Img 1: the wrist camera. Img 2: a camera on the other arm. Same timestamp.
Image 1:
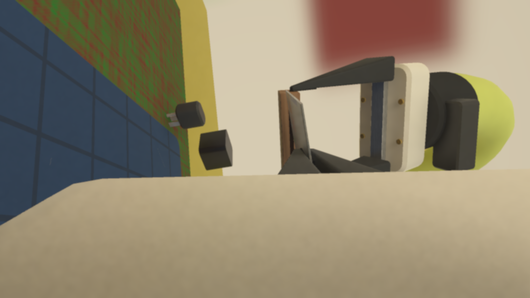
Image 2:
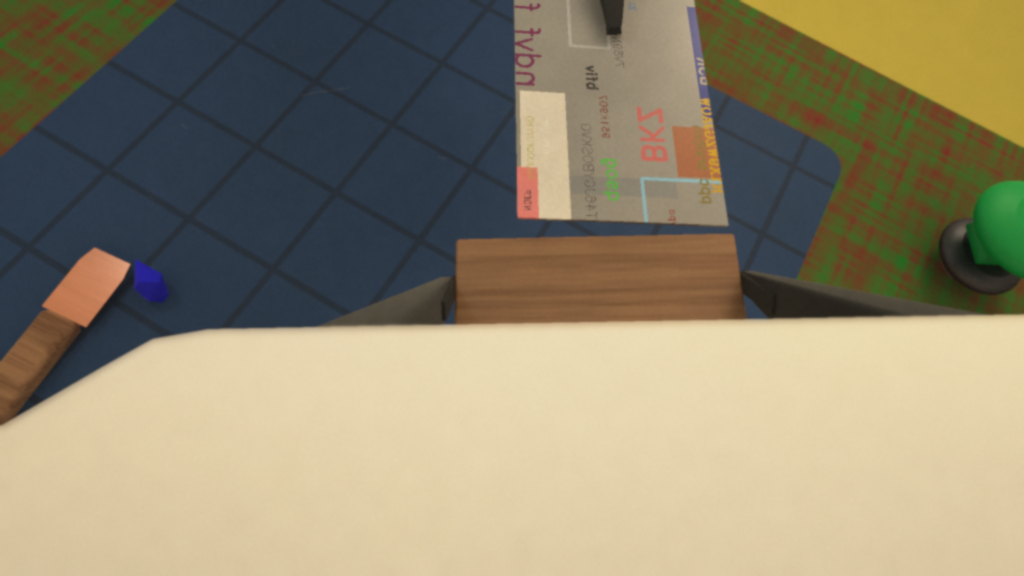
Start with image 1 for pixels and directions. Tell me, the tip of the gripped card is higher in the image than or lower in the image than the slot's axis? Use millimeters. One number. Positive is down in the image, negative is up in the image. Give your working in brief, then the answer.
Leading end at (293, 131), slot at (291, 142)
Gap along the axis ≈ 6.2 mm
Pushed straight in, it lands at (292, 130)
Its miss has a component of 12.4 px up in the image
Scale that way ≈ 1.46 px/mm
Offset = 12.4 / 1.46 = 8.5 mm
Answer: -8.5
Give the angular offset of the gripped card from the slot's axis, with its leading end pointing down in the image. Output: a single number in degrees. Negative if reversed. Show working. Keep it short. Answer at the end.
Leading end at (293, 131)
30 mm back along its center line: (297, 141)
If it were straight, that would be at (297, 141)
The difference has a component of 0.0 px down in the image
At about 1.75 px/mm, that's 0.0 / 1.75 = 0.0 mm
Its rear end leans asin(0.0 / 30) = 0° that way
Answer: 0
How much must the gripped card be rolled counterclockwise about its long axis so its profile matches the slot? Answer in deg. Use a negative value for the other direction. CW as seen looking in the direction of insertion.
-8
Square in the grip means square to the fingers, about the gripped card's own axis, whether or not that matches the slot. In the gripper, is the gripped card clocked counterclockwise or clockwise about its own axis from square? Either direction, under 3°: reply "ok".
Counterclockwise
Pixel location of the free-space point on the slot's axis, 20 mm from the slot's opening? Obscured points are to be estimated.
(294, 149)
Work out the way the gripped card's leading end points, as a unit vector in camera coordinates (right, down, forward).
[0.00, -0.24, 0.97]
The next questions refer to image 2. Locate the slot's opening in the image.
(591, 247)
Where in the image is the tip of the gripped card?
(624, 222)
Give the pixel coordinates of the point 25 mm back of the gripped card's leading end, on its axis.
(617, 138)
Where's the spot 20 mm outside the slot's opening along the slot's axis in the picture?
(587, 177)
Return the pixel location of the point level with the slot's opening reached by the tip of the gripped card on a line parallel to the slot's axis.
(626, 245)
